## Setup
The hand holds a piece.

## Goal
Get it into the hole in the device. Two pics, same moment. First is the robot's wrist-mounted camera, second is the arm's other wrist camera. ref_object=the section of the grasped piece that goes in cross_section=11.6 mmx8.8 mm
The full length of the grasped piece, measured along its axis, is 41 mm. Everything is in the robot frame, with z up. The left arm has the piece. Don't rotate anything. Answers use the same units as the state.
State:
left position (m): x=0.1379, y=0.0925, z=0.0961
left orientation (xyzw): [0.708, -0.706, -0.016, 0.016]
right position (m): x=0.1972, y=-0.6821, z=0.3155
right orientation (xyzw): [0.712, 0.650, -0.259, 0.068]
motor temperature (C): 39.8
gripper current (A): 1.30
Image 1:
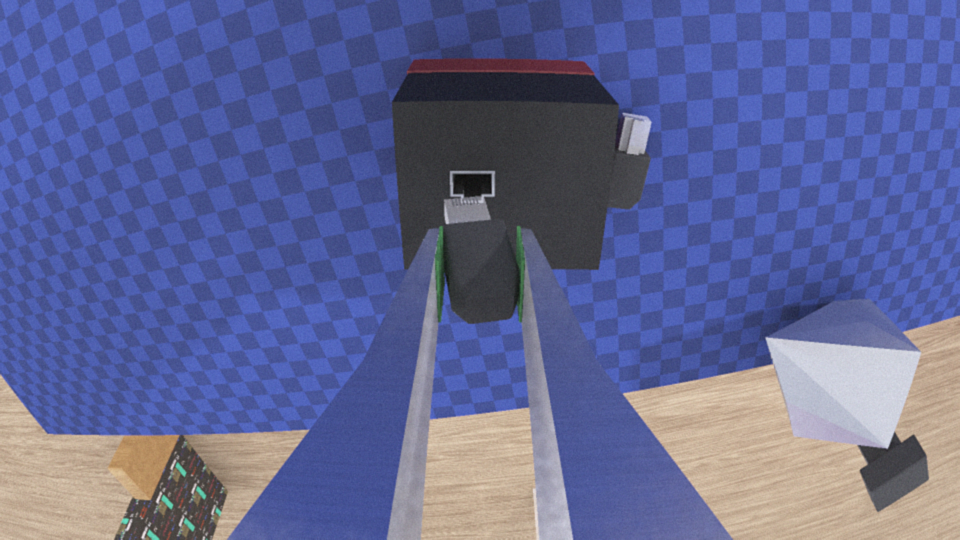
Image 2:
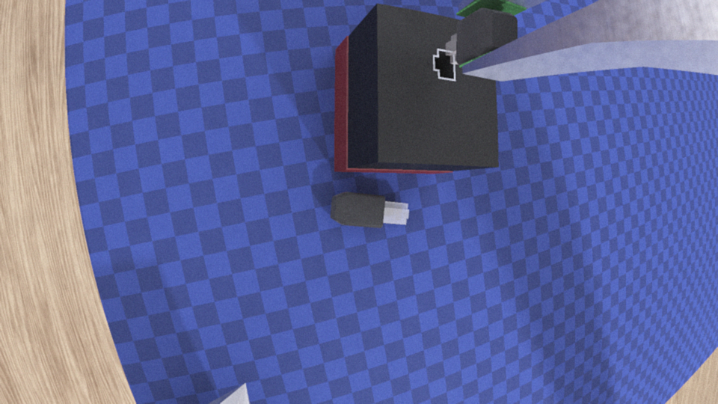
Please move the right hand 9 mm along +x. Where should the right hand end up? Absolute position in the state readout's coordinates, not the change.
x=0.2062, y=-0.6821, z=0.3155
